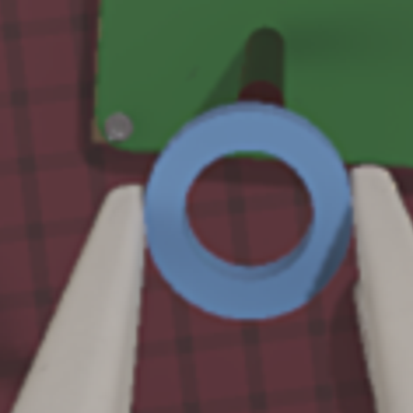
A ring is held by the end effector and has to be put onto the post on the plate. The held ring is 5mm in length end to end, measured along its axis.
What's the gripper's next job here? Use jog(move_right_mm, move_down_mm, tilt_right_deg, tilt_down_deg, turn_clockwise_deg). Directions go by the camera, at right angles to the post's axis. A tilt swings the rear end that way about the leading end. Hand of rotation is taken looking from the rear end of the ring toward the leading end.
jog(0.3, 1.6, 0, 0, 0)
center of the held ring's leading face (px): x=249, y=203
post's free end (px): x=260, y=104
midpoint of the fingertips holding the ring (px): x=248, y=188
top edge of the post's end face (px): x=260, y=80
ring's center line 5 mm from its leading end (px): x=248, y=214
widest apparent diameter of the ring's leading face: 203 px
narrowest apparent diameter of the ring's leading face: 199 px
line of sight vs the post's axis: 12°
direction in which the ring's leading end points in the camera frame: [0.01, -0.04, 1.00]
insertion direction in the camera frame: [0.01, -0.04, 1.00]

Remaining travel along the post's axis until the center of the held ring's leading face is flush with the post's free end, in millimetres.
Unclear when looking along the axis: about 63 to 89 mm. A side view would help.
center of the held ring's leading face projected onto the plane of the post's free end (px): x=259, y=95
